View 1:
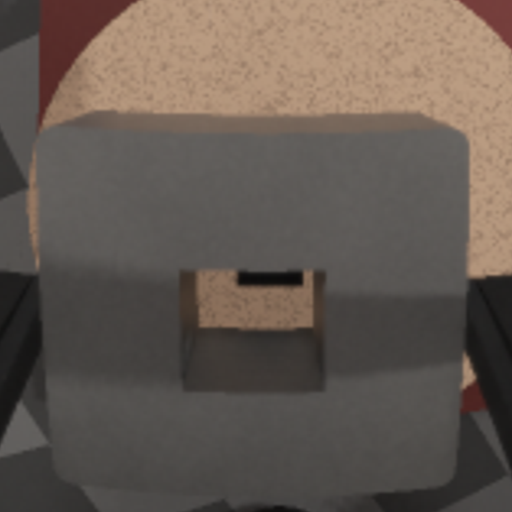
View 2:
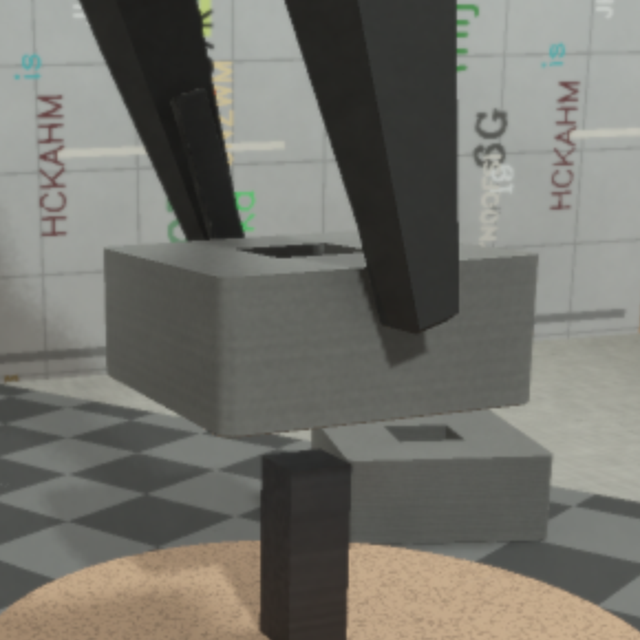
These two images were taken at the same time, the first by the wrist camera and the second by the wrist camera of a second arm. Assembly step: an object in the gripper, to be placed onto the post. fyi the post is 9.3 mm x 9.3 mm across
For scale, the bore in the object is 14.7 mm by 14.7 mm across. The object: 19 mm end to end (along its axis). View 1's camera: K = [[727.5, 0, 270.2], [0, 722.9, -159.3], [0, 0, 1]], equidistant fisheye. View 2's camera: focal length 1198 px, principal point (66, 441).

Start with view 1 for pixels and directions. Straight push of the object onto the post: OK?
Yes. It's lined up and straight, so slide it straight on.

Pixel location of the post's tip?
(269, 257)

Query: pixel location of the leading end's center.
(255, 278)

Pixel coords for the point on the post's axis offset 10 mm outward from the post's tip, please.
(269, 278)

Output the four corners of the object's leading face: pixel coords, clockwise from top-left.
(82, 108), (429, 110), (421, 412), (91, 410)

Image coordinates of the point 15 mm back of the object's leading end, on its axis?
(253, 319)

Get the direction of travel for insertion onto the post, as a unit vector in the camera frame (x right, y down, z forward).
[0.00, 0.27, 0.96]

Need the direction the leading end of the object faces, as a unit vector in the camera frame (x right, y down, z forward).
[0.00, 0.27, 0.96]

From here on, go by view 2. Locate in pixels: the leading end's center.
(301, 387)

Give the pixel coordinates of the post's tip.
(305, 459)

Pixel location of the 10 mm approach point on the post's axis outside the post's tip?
(306, 391)

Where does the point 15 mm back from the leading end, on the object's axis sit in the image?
(302, 281)

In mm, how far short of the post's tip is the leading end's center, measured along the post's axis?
10 mm

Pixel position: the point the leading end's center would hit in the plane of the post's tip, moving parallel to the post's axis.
(300, 456)

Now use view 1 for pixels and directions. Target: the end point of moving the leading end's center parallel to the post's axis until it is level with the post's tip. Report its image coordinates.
(256, 256)

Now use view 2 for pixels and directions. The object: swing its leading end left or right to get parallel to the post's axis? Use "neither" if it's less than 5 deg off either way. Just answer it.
neither

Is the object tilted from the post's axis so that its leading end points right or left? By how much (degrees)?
Right, 0.1 deg
